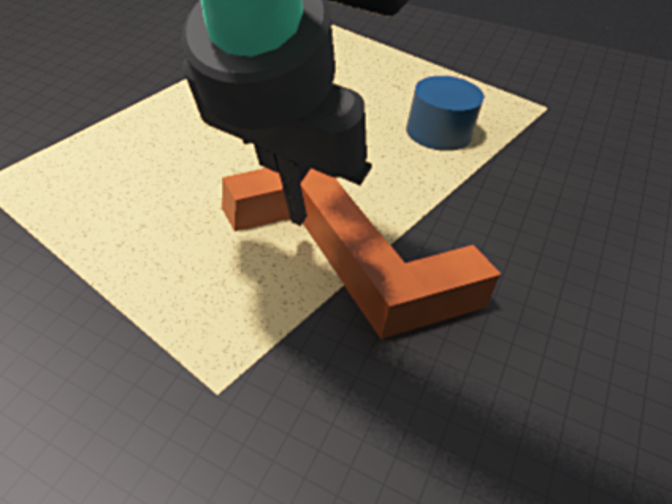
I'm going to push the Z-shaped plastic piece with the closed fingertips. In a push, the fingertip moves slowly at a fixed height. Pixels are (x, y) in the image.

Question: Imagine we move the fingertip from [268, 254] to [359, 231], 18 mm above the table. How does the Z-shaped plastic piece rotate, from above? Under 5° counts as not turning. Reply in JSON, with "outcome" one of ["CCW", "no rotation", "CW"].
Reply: {"outcome": "no rotation"}

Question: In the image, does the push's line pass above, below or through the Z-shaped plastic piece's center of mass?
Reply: Through it
